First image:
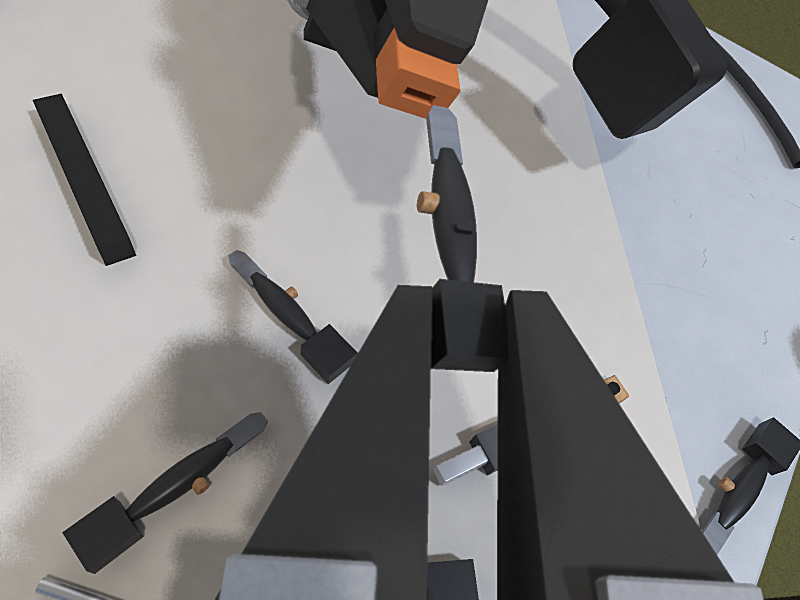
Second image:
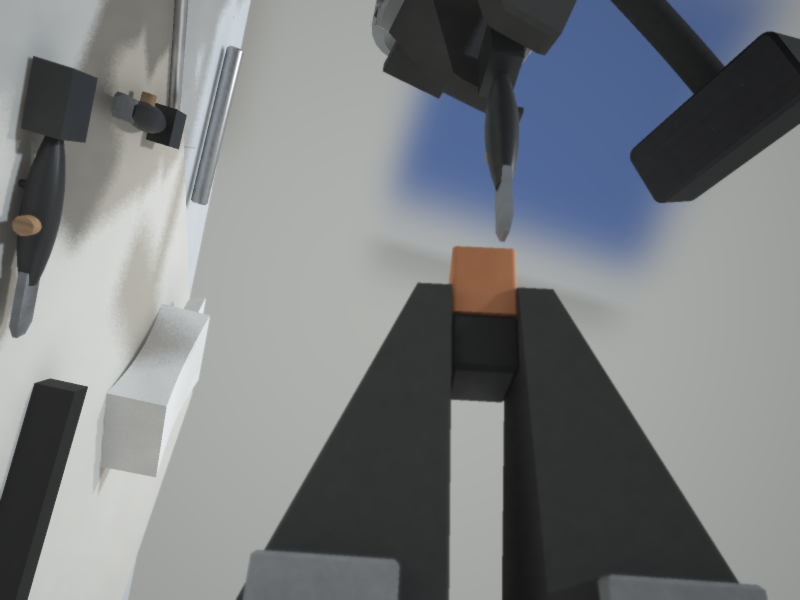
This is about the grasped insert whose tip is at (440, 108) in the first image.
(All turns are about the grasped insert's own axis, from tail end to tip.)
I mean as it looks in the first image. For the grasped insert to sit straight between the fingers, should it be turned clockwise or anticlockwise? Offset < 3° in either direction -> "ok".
Anticlockwise
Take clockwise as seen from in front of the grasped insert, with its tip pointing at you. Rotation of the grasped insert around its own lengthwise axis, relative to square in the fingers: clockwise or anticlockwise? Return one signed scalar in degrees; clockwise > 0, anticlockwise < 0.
-19
